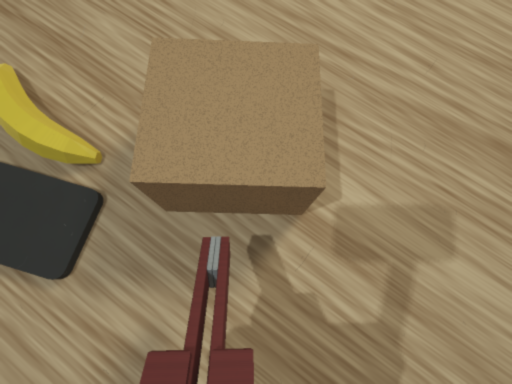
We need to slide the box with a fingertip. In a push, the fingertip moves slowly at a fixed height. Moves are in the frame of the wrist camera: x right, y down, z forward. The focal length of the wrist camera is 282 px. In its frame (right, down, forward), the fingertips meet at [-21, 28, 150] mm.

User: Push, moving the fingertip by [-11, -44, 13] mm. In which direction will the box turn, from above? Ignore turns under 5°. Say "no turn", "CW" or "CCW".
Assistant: CW

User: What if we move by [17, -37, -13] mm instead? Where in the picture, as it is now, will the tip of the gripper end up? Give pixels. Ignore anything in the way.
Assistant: [247, 174]

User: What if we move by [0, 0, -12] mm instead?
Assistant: [213, 250]

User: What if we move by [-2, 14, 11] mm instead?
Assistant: [216, 267]

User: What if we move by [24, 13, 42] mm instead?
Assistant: [261, 252]
